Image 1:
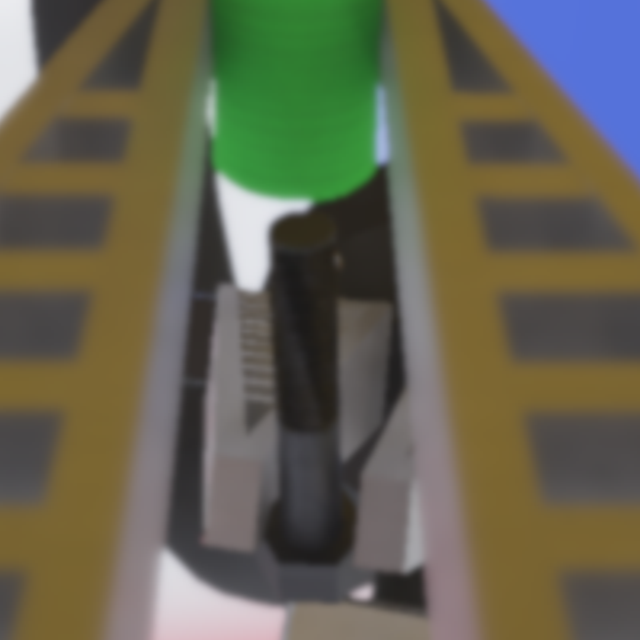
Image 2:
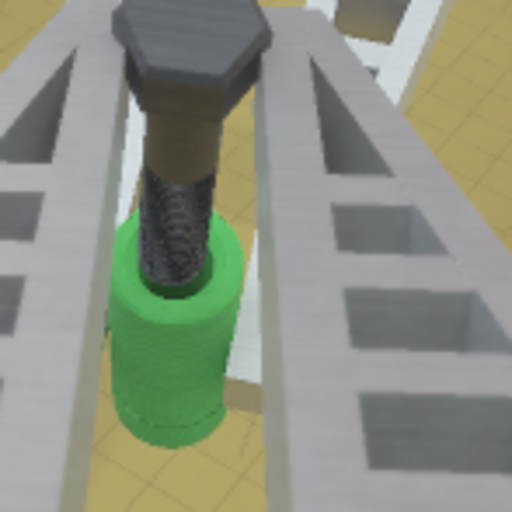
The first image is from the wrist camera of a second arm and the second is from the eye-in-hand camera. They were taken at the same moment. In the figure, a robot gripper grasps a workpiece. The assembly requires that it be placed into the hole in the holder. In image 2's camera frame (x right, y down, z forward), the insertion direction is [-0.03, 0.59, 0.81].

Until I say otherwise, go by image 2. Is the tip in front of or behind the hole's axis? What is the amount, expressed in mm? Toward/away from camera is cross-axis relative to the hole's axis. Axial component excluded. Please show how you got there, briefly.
Image 2: tip at (171, 255), hole at (175, 259)
Image 1: tip at (300, 227), hole at (295, 161)
Let g be the gap along the axis, d the offset away from image 2's camera, and s the offset to the right in image 2
s ≈ -0.3 mm
In image 2 it looks 0.3 mm out along the axis: 0.46 g + 0.89 d = 0.3
In image 1 it looks 5.4 mm out along the axis: 0.87 g + 0.49 d + 0.1 s = 5.4
Solving: g = 8.5 mm, d = -4.1 mm
Final answer: 4.1 mm in front

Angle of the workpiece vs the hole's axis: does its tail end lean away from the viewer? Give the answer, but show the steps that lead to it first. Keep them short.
Tip at (171, 255)
30 mm back along its center line: (187, 84)
If it were straight, that would be at (176, 58)
The difference has a component of 24.5 px toward the viewer
At about 11.69 px/mm, that's 24.5 / 11.69 = 2.1 mm
Its tail end leans asin(2.1 / 30) = 4° that way, so its tip points away from the viewer
Final answer: no

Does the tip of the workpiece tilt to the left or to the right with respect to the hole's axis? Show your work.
Tip at (171, 255)
30 mm back along its center line: (187, 84)
If it were straight, that would be at (176, 58)
The difference has a component of 11.6 px to the right
At about 14.11 px/mm, that's 11.6 / 14.11 = 0.8 mm
Its tail end leans asin(0.8 / 30) = 2° that way, so its tip points to the left
Final answer: left

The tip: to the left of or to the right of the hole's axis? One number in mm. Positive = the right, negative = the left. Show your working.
Tip at (171, 255), hole at (175, 259)
Gap along the axis ≈ 8.6 mm
Pushed straight in, it lands at (170, 299)
Its miss has a component of 3.5 px to the left
Scale that way ≈ 10.94 px/mm
Offset = 3.5 / 10.94 = 0.3 mm
Final answer: -0.3
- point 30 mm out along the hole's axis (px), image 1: (292, 468)
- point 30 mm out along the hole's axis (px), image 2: (180, 77)
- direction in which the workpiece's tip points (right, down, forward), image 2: [-0.06, 0.53, 0.85]
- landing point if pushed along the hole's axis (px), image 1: (301, 136)

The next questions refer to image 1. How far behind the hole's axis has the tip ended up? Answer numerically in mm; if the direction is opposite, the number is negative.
4.1

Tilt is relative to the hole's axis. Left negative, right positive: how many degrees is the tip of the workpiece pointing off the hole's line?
-2°

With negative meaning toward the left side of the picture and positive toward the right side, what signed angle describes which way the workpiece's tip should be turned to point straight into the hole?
+2°
